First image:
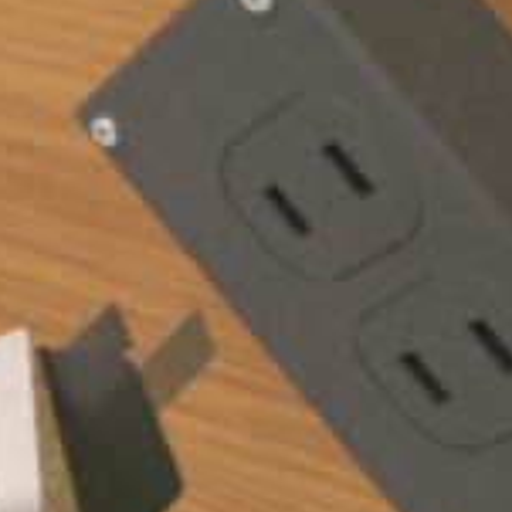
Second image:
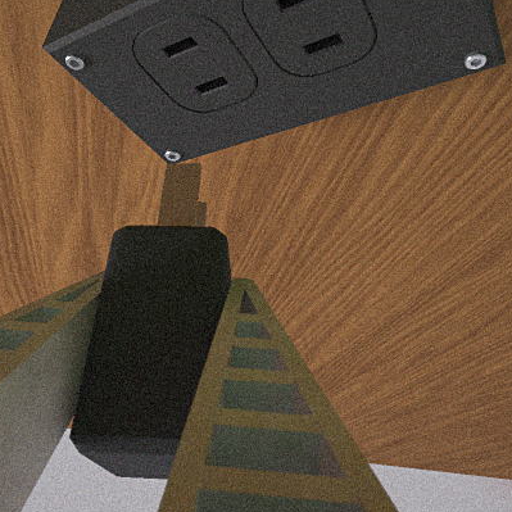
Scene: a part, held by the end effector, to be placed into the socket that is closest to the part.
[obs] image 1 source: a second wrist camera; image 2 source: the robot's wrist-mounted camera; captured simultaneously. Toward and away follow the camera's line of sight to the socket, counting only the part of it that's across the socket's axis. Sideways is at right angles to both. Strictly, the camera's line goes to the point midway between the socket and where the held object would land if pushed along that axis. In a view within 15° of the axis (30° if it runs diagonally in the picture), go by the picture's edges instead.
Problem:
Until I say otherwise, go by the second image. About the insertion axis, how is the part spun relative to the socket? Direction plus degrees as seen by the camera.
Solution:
CW 28°
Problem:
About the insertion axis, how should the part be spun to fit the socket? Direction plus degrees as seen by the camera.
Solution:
CCW 28°
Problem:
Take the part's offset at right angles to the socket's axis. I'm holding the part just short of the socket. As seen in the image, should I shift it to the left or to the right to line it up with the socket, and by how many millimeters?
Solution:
To the left, 2 mm
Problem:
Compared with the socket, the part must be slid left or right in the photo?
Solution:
Left
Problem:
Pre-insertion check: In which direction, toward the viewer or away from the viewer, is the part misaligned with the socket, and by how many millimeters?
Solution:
Away from the viewer, 3 mm
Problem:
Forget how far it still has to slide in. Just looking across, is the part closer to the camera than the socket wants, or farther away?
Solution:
farther away
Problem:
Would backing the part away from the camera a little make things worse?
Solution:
Yes
